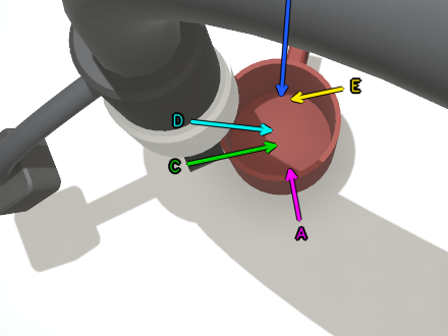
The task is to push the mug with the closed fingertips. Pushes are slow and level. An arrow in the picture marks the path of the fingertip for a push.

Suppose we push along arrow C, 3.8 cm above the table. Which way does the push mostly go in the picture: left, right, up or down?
right

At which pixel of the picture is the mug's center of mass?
(282, 125)

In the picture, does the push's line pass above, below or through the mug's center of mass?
Below it

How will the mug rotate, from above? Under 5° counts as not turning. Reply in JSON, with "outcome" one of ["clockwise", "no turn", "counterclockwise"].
{"outcome": "counterclockwise"}
